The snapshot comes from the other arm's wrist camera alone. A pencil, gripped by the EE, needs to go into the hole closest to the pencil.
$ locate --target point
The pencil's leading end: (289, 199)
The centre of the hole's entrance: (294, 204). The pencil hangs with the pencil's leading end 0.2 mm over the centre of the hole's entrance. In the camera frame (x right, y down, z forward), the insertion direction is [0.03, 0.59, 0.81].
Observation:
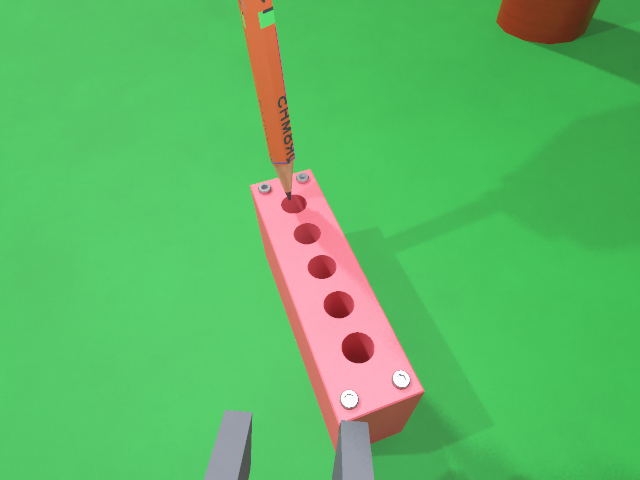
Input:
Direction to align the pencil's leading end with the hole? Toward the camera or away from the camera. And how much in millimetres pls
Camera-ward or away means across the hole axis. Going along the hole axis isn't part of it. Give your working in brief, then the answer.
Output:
Leading end at (289, 199), hole at (294, 204)
Gap along the axis ≈ 0.2 mm
Pushed straight in, it lands at (289, 200)
Its miss has a component of 4.5 px away from the camera
Scale that way ≈ 1.75 px/mm
Offset = 4.5 / 1.75 = 2.6 mm
Answer: 2.6 mm toward
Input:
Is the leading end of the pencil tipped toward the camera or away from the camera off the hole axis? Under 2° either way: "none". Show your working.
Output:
If it were straight, the pencil would be seen about 44° from end-on
It's seen about 52° from end-on
Its top leans 52 - 44 = 8° away from the camera, so its leading end points toward the camera
Answer: Toward
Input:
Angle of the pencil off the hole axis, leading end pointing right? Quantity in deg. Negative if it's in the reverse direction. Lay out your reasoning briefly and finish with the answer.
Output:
Leading end at (289, 199)
50 mm back along its center line: (269, 82)
If it were straight, that would be at (276, 91)
The difference has a component of 6.2 px left
At about 3.07 px/mm, that's 6.2 / 3.07 = 2.0 mm
Its top leans asin(2.0 / 50) = 2° that way, so its leading end points right
Answer: +2
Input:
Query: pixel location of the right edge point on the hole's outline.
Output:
(306, 202)
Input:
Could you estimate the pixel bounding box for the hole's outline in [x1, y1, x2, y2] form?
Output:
[281, 194, 306, 213]
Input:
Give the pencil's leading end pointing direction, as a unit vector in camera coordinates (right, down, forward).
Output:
[0.09, 0.69, 0.72]
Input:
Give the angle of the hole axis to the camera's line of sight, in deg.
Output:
43
